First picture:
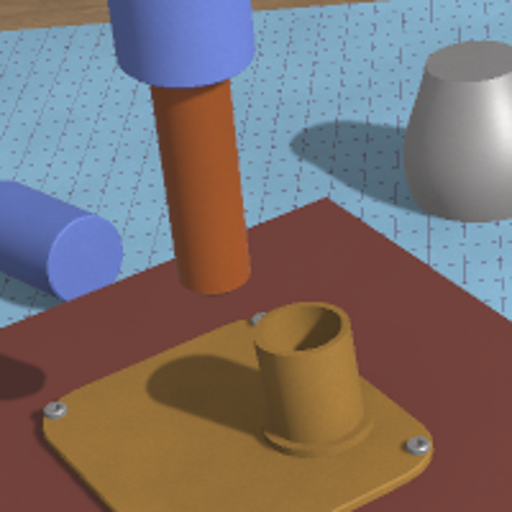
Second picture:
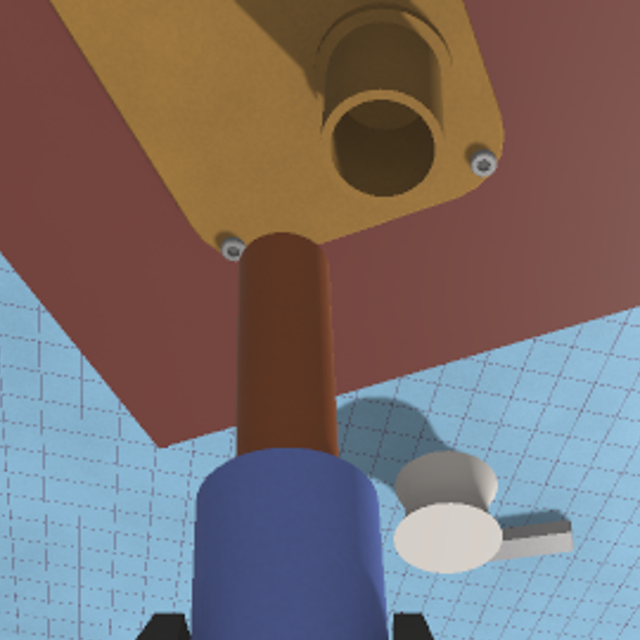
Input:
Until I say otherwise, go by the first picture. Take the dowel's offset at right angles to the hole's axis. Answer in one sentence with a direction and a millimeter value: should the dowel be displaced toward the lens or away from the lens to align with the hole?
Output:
It should be displaced 7.9 mm away from the lens.
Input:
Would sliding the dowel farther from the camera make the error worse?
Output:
No
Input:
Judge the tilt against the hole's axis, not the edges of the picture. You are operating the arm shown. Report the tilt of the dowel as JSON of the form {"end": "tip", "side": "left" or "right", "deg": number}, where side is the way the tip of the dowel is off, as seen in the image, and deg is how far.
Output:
{"end": "tip", "side": "left", "deg": 4}
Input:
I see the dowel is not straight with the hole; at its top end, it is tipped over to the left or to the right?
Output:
It is tipped to the right.
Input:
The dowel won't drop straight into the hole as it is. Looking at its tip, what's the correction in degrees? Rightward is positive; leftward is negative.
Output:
+4°
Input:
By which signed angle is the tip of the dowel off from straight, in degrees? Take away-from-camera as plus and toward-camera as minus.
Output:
+5°
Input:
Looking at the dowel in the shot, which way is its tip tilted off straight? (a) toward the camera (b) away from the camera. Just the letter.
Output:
b
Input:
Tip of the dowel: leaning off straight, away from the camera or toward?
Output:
Away
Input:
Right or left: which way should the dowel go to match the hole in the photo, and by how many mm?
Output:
Right, 14.2 mm
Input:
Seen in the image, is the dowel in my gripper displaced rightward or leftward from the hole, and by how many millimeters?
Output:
Leftward, 14.2 mm
